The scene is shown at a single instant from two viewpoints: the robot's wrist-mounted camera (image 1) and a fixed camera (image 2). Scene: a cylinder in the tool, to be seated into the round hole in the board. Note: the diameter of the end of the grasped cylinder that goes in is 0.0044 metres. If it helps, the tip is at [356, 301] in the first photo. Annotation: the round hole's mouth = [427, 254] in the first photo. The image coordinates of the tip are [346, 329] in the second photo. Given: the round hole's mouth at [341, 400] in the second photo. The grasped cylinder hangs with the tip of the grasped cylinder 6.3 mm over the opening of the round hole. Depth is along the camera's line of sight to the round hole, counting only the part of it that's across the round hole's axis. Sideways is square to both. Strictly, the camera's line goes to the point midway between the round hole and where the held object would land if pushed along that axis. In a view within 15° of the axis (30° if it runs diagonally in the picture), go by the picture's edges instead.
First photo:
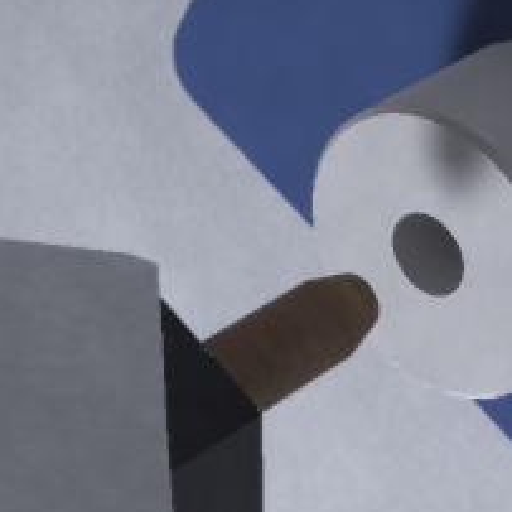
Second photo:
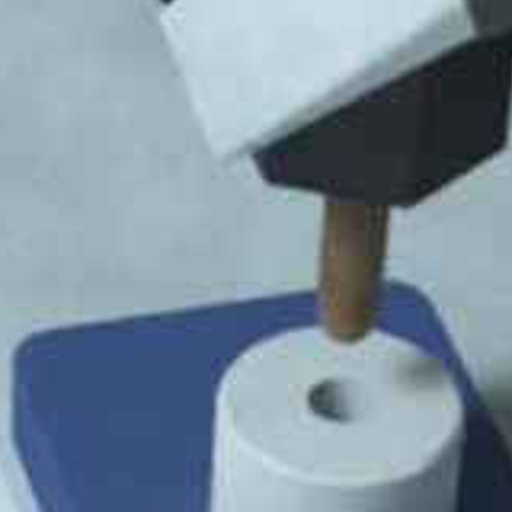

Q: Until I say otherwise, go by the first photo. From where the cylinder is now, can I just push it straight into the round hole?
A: Yes. It's lined up and straight, so slide it straight in.
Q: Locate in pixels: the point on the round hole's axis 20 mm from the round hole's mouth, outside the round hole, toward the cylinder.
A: [179, 408]
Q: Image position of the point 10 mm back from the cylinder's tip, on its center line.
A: [230, 378]
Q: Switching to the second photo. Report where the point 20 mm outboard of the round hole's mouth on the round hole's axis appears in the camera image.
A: [361, 164]
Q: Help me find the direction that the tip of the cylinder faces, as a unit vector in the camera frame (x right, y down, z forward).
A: [-0.02, 0.75, 0.66]
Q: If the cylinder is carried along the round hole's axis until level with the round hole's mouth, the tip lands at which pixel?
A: [340, 401]
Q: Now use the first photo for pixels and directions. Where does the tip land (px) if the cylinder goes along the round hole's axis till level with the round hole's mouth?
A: [427, 256]
